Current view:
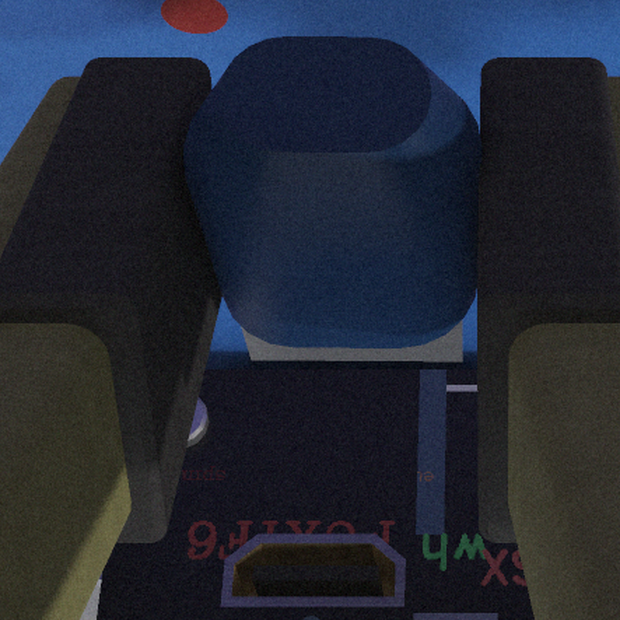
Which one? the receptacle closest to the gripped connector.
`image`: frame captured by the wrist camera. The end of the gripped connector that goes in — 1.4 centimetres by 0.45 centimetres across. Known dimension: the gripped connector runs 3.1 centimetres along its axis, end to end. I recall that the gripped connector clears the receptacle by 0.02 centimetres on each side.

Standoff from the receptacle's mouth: 44.3 mm
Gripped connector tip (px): (358, 330)
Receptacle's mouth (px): (314, 570)
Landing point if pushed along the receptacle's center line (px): (392, 554)
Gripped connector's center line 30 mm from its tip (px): (327, 107)
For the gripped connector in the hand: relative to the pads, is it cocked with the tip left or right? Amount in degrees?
Left, 1 deg
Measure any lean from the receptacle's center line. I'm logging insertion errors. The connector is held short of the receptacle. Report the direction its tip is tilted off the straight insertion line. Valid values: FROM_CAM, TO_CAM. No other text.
FROM_CAM
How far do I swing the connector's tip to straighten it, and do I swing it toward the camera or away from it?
4°, toward the camera
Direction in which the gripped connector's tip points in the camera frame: [-0.02, 0.48, 0.88]
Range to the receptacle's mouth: 15.4 cm
